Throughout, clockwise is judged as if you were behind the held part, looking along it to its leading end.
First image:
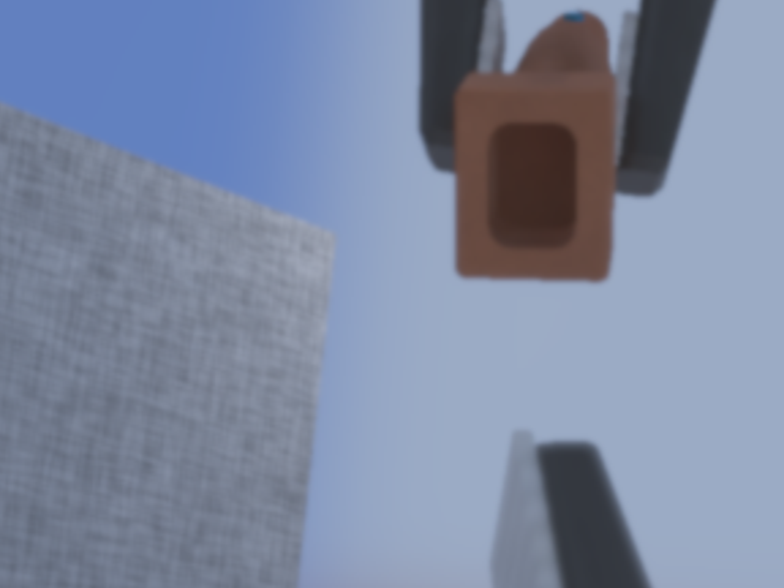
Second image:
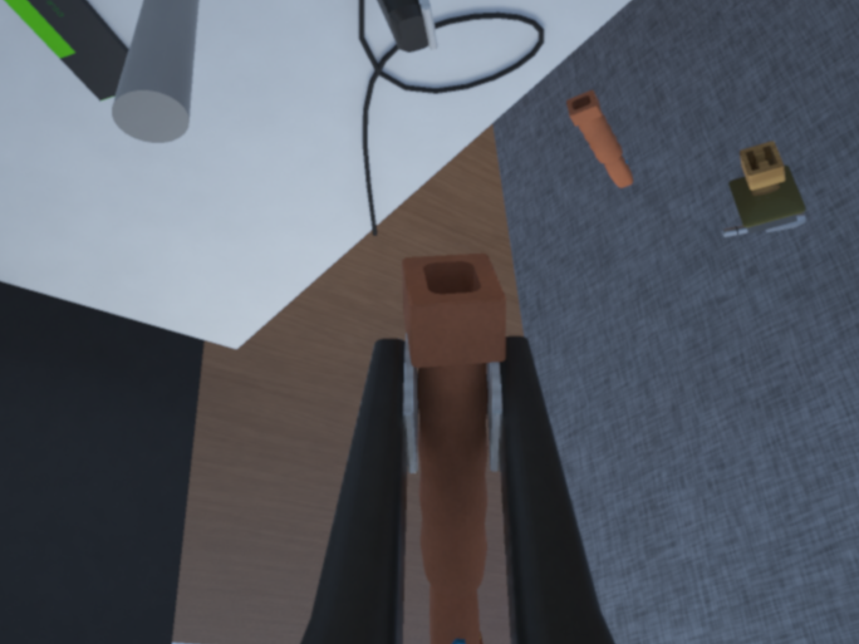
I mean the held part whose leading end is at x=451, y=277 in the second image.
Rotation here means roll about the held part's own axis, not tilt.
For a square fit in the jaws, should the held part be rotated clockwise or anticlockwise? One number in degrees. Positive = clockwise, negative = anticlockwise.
-7
